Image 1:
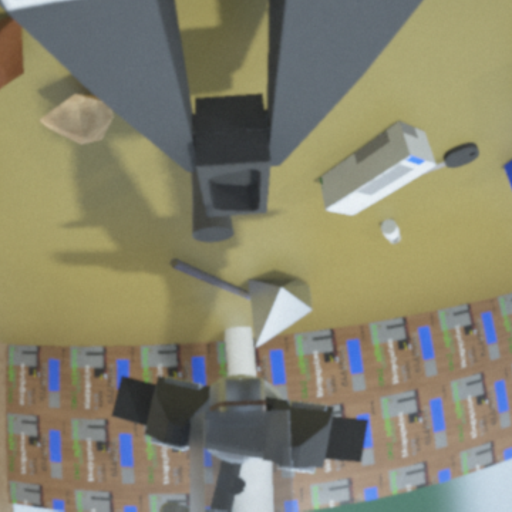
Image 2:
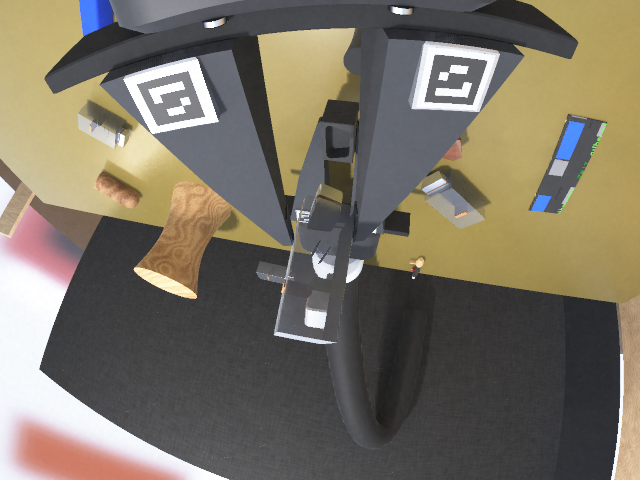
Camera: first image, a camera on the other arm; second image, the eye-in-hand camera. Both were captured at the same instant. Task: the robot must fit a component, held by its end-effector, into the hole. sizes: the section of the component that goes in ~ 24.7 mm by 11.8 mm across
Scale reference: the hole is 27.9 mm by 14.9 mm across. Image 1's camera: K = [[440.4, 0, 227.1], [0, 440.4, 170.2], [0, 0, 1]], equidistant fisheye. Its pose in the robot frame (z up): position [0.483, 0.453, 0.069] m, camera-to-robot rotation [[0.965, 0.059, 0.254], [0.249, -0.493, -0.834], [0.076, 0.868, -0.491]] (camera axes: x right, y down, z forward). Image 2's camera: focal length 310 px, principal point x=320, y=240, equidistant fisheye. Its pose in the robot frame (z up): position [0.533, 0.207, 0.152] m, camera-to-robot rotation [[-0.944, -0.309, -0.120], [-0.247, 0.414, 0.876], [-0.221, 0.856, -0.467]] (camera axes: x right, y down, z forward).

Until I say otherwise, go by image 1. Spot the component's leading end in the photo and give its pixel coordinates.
x=234, y=384

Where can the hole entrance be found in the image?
x=235, y=193

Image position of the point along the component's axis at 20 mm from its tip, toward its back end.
x=235, y=450

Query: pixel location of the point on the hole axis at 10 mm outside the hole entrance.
x=237, y=224

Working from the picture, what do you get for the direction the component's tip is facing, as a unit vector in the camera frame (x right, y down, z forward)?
[-0.02, -0.81, 0.59]

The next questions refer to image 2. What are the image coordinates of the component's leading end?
x=327, y=198

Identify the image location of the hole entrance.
x=337, y=143

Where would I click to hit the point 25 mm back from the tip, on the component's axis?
x=318, y=246

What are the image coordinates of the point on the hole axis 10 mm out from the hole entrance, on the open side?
x=334, y=154

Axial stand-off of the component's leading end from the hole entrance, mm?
54 mm

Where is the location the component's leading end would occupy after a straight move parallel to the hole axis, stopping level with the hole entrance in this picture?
x=344, y=125

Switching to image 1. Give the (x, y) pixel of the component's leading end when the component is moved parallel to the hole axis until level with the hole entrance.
x=224, y=215

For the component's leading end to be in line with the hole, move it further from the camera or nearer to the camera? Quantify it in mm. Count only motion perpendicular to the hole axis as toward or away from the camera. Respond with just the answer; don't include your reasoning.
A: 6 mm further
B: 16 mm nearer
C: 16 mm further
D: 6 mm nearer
B

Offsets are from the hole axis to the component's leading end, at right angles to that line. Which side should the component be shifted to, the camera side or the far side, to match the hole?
The camera side, 16 mm.

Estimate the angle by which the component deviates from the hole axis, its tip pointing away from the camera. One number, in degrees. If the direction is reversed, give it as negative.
6.5

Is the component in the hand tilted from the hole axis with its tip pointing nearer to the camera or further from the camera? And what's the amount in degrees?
6.5 deg further

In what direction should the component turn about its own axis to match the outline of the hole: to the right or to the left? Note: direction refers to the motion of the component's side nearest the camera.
left

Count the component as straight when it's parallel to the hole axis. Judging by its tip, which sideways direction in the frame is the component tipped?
Right

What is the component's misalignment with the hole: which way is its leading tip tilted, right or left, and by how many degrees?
Right, 1.5 degrees
